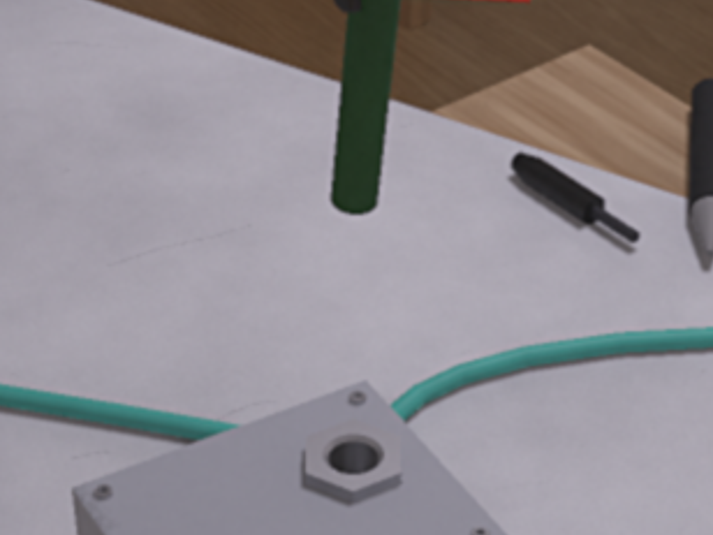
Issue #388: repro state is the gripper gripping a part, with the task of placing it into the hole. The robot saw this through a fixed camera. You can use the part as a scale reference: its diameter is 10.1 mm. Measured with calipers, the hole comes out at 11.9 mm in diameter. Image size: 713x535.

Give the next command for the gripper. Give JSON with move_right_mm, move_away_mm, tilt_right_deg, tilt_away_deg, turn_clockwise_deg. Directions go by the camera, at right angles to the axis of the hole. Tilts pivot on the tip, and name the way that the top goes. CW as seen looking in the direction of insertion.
{"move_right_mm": -0.3, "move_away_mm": 1.6, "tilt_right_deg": -5, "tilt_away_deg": 3, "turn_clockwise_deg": 0}
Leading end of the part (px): (354, 200)
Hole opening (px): (353, 454)
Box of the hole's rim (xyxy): [327, 437, 378, 471]
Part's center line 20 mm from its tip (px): (362, 121)
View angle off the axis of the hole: 49 degrees
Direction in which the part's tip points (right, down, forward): [-0.09, 0.71, 0.70]
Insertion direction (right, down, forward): [-0.01, 0.75, 0.66]
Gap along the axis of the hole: 71.8 mm
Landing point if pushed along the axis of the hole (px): (354, 459)
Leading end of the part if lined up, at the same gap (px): (352, 195)
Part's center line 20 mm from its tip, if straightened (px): (353, 118)
